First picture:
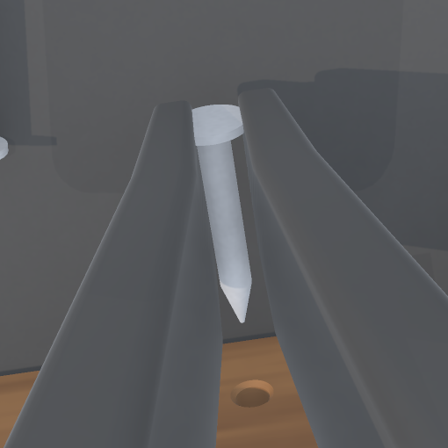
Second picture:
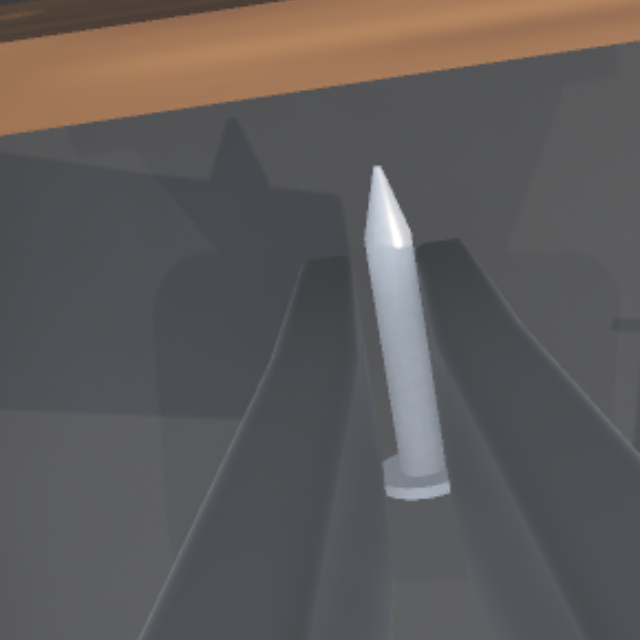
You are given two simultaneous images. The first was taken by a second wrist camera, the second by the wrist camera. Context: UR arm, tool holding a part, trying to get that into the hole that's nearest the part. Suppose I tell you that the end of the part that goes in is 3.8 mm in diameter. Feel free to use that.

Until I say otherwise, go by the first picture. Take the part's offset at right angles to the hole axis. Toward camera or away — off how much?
1 mm away from the camera.
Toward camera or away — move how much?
1 mm toward the camera.
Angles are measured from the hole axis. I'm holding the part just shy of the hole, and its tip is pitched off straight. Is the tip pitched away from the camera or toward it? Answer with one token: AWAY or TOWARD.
AWAY
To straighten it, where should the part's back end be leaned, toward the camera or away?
It should be leaned away from the camera.
